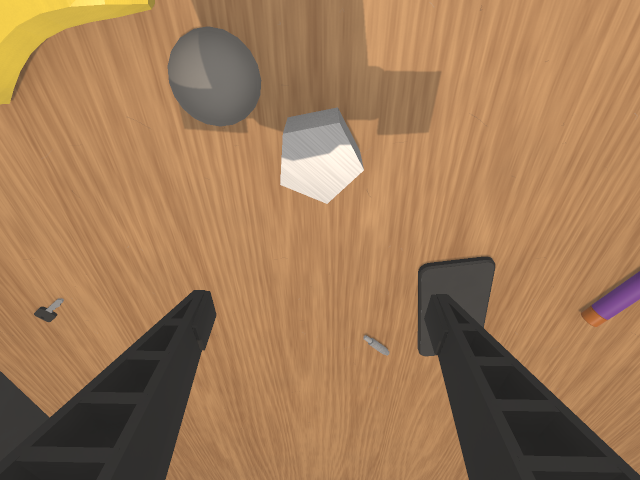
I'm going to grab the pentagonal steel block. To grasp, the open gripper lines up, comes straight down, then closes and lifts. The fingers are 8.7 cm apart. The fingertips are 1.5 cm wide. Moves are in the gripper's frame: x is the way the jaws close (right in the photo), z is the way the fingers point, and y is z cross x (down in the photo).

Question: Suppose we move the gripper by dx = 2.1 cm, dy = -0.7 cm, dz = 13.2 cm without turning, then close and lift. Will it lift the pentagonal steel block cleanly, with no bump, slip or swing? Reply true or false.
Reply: false

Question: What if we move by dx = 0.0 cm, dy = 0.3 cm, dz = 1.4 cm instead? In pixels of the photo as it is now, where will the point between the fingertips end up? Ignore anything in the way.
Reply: [320, 284]

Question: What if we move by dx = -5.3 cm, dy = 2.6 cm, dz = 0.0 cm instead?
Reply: [203, 340]

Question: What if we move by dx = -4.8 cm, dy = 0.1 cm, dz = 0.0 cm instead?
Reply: [203, 303]

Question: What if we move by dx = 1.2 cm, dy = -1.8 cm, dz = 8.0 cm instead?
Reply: [344, 177]

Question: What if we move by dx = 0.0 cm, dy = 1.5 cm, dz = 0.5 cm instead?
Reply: [320, 318]

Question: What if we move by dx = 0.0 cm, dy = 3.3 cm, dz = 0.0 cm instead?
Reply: [319, 352]

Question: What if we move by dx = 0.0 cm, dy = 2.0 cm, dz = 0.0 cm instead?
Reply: [319, 335]

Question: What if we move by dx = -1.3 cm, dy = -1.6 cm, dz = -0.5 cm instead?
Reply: [286, 284]
